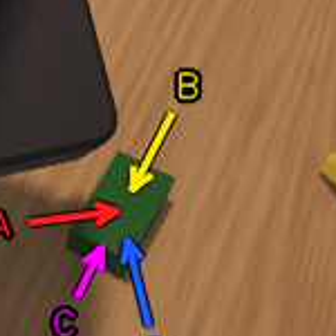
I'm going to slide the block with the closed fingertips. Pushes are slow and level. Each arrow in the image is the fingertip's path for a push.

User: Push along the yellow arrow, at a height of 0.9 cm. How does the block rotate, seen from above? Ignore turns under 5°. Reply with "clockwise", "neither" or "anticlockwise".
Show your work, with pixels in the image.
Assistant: The push goes from [171, 114] to [133, 188].
In the image, it goes mostly down.
The center of mass is at [120, 213].
The push's line passes through the center of mass.
Pushing down, through the center of mass, slides it with almost no turn.
Answer: neither
